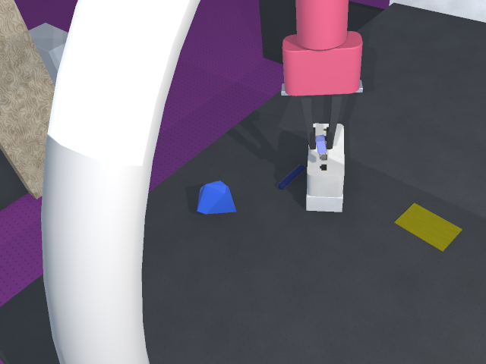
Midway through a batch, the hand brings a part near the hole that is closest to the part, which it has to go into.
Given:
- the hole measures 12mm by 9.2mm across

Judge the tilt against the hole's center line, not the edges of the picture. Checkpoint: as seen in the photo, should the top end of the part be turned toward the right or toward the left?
right

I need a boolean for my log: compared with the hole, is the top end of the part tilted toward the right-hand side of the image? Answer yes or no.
no

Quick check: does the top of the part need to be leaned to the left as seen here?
No.
